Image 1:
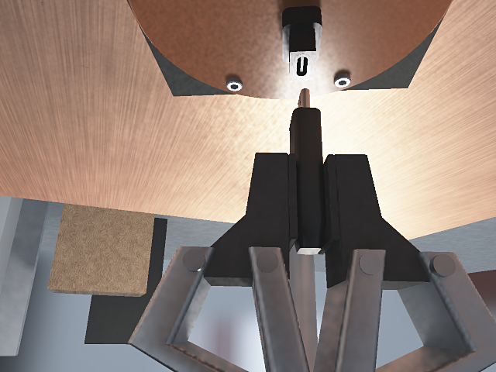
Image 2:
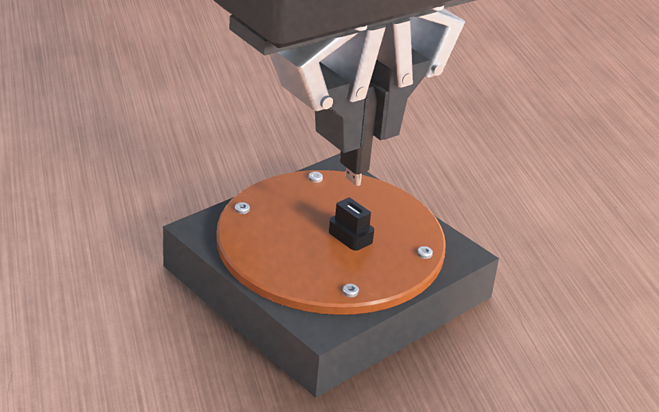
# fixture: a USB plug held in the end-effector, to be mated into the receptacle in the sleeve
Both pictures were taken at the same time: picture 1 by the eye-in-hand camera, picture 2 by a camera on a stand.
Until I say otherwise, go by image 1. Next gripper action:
Turn the USB plug 5° counterclockwise, as seen from its rear end. Move the USB plug 2 mm away from the camera. Then slide it straight in.
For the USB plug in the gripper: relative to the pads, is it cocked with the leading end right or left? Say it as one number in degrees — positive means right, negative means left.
0
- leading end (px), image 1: (303, 96)
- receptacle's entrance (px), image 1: (302, 66)
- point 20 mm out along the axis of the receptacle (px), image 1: (304, 126)
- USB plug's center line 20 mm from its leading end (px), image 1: (305, 162)
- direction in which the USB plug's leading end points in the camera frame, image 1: [0.02, -0.94, 0.34]
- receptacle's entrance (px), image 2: (353, 207)
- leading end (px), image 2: (352, 180)
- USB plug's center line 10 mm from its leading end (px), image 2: (355, 159)
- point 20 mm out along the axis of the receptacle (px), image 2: (358, 165)
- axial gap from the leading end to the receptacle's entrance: 12 mm
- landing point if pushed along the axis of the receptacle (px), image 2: (350, 205)
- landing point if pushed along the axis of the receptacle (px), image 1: (302, 62)
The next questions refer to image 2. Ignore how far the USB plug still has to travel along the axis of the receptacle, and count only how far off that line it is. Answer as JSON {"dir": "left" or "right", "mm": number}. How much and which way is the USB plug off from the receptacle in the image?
{"dir": "left", "mm": 1}
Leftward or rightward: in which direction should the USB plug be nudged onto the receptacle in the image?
Rightward
